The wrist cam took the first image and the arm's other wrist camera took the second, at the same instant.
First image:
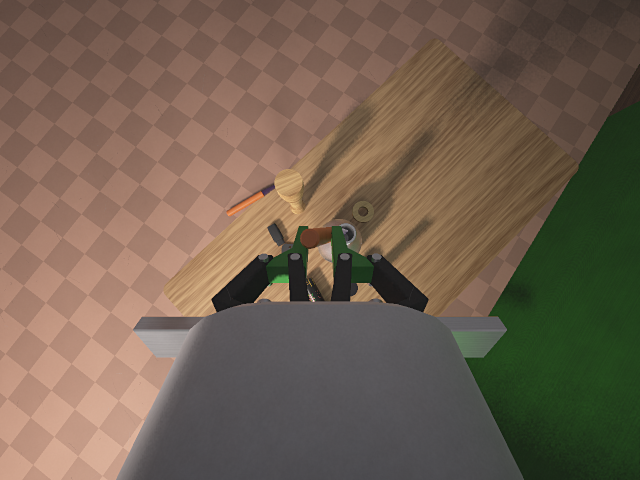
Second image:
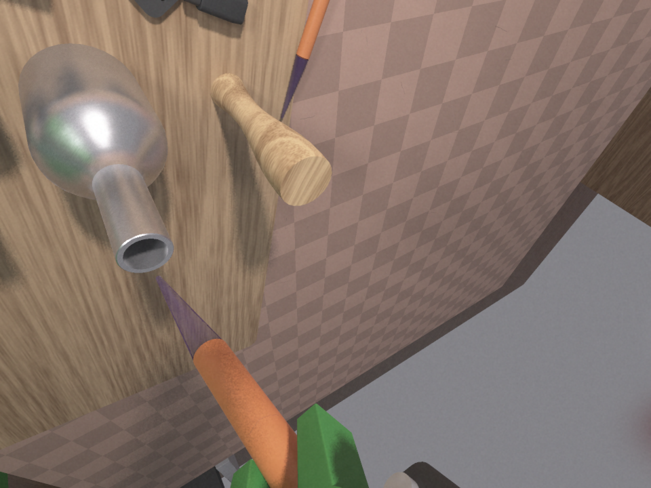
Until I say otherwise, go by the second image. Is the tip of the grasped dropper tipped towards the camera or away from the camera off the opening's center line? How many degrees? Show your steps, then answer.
If it were straight, the grasped dropper would be seen about 50° from end-on
It's seen about 33° from end-on
Its back end leans 50 - 33 = 17° towards the camera, so its tip points away from the camera
So: away, 17 degrees

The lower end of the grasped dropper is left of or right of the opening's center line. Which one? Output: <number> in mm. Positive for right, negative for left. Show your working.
Tip at [158, 278], opening at [146, 254]
Gap along the axis ≈ 13.5 mm
Pushed straight in, it lands at [148, 253]
Its miss has a component of 2.6 px right
Scale that way ≈ 2.78 px/mm
Offset = 2.6 / 2.78 = 0.9 mm
So: 0.9

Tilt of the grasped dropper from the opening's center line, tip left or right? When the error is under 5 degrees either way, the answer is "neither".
left
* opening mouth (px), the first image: [346, 233]
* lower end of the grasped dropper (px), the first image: [346, 230]
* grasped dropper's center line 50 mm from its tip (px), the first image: [335, 233]
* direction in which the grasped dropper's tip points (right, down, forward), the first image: [0.28, -0.07, 0.96]
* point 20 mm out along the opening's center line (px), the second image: [160, 291]
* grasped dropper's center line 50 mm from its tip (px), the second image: [213, 357]
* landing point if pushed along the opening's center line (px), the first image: [345, 232]

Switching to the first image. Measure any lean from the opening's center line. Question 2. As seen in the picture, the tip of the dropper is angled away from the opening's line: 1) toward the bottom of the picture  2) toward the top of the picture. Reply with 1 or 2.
2
